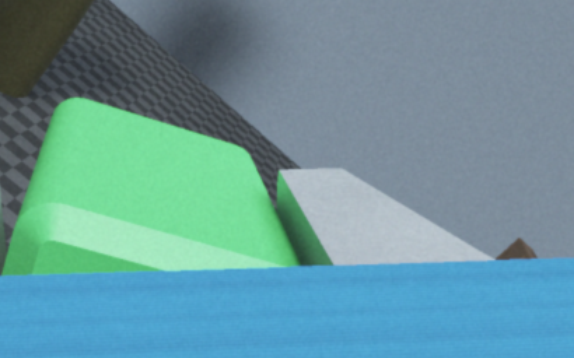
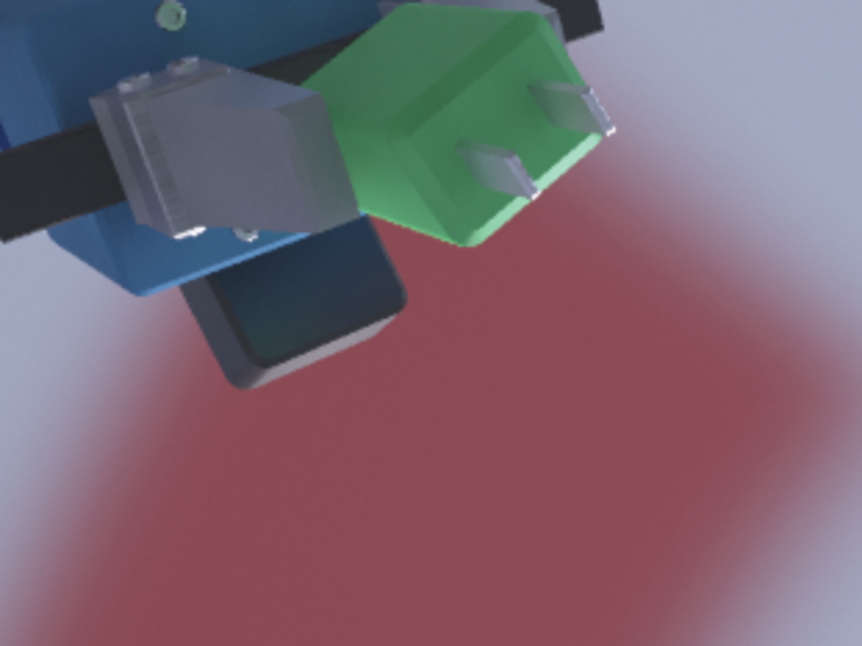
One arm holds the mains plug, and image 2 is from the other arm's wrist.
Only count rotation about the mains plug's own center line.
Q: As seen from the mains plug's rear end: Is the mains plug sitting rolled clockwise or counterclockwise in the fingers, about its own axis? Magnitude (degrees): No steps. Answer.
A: clockwise, 19°

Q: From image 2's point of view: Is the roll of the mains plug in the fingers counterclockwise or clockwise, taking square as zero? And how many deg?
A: counterclockwise, 19°
